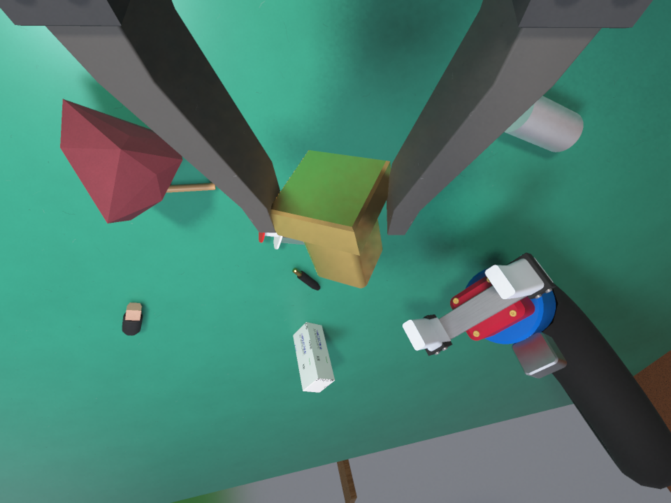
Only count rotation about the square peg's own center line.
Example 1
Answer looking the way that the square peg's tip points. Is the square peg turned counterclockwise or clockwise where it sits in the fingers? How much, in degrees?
clockwise, 22.7°

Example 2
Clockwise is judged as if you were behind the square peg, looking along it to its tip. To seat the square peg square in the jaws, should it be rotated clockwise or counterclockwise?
counterclockwise

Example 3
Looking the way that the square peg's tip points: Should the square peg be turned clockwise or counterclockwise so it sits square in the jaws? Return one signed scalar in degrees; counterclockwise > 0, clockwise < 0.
22.7

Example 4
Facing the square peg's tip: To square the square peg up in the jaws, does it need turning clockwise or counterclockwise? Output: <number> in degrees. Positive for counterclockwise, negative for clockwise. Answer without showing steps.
-22.7
